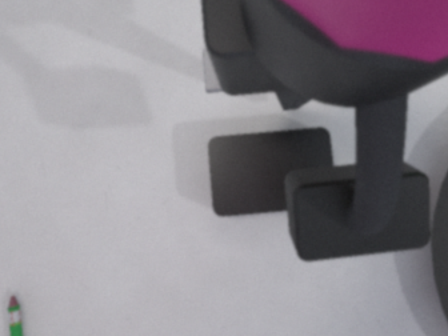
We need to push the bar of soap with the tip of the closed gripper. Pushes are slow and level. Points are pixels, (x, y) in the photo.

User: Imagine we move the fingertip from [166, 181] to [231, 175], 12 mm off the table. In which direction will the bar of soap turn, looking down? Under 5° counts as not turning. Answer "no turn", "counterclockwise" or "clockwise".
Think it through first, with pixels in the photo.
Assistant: In the photo, it goes mostly right.
The center of mass is at [271, 171].
The push's line passes through the center of mass.
Pushing right, through the center of mass, slides it with almost no turn.
Answer: no turn
